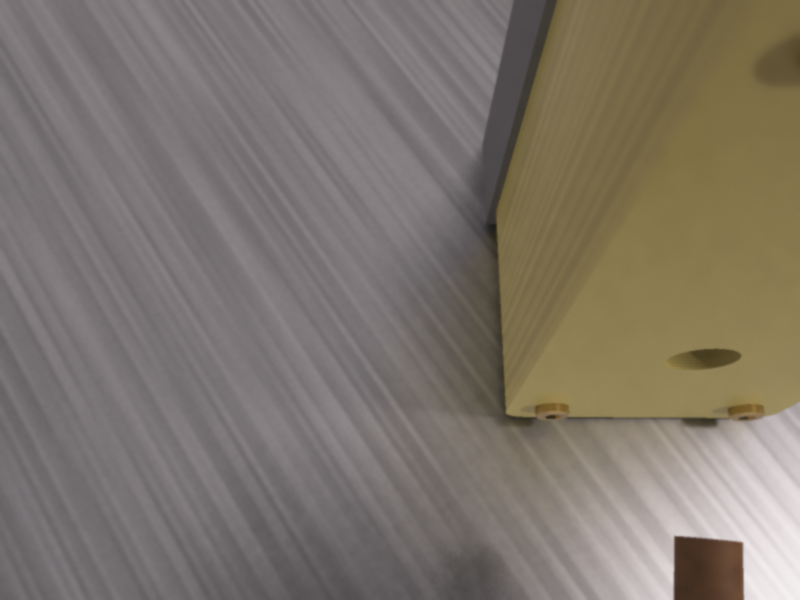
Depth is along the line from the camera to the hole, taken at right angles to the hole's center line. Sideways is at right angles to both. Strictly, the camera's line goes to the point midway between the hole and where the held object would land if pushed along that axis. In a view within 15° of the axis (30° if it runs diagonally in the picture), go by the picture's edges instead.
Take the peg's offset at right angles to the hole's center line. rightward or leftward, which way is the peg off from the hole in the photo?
leftward

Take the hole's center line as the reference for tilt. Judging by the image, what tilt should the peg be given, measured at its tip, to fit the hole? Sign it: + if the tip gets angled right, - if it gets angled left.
-7°

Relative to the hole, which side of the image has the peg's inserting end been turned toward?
Right

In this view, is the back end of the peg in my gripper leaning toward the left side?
Yes

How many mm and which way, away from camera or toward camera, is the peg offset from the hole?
5.6 mm toward the camera.

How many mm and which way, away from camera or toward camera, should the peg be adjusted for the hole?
5.6 mm away from the camera.

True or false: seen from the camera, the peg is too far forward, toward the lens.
True

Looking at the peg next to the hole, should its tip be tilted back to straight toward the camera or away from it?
Its tip should be tilted back away from the camera.

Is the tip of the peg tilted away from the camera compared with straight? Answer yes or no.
no
